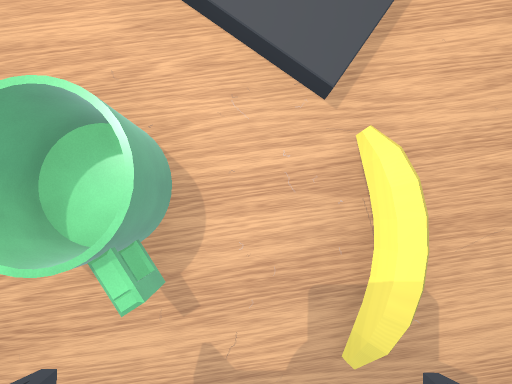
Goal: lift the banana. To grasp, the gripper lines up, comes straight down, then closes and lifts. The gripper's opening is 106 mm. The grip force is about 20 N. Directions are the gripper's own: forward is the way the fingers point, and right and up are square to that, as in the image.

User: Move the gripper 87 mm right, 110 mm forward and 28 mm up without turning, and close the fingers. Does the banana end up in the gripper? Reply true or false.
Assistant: true

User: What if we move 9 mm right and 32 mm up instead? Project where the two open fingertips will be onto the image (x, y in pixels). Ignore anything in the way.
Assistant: [93, 270] and [454, 276]
